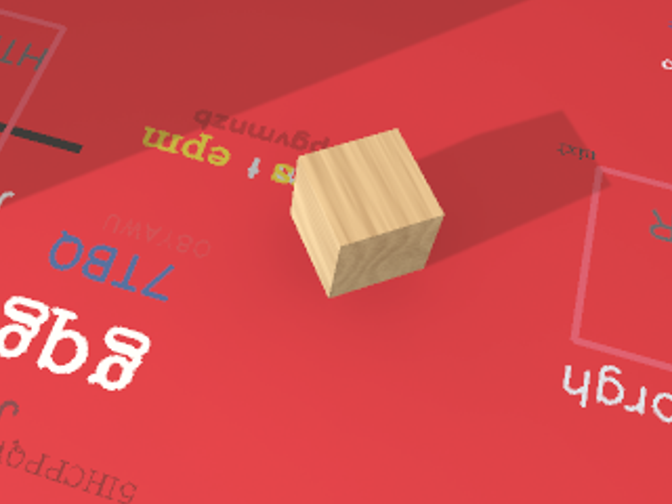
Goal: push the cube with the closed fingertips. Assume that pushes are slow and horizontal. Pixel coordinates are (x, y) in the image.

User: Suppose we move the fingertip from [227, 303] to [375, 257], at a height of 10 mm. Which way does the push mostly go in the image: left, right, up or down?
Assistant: right

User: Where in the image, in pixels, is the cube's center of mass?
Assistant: [362, 214]

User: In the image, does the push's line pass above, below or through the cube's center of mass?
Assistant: Below it

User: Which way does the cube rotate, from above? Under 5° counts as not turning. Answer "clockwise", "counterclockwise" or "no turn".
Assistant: counterclockwise
